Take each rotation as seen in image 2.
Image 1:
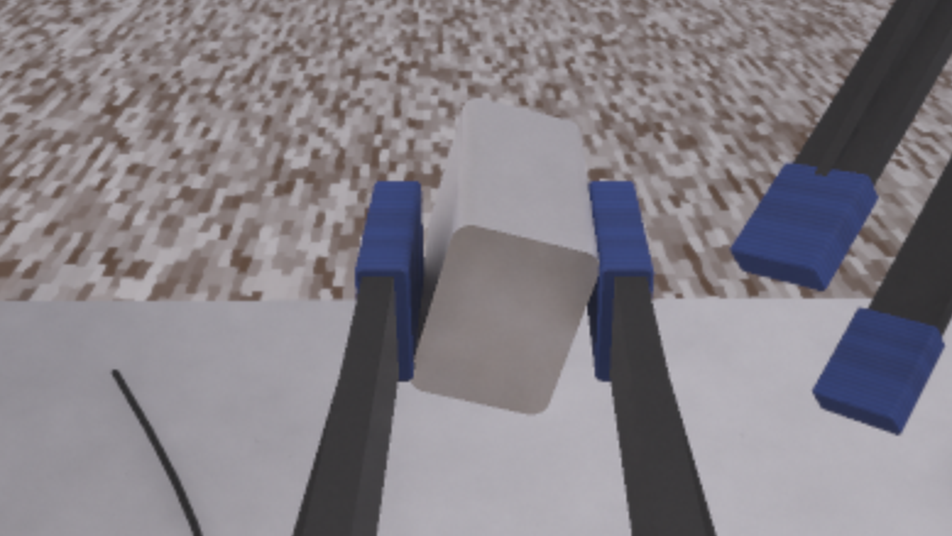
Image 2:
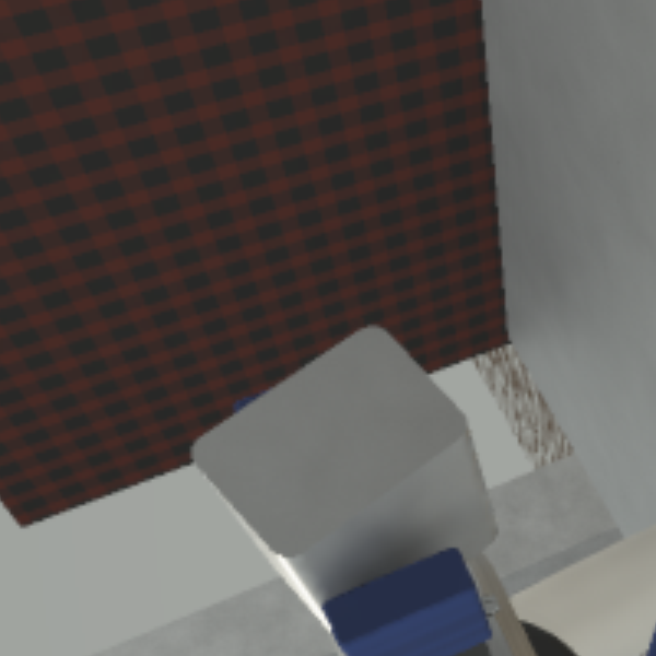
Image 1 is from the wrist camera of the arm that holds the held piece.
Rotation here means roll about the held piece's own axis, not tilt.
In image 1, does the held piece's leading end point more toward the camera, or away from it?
Away
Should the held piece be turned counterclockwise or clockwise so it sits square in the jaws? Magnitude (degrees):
Clockwise, 16 deg
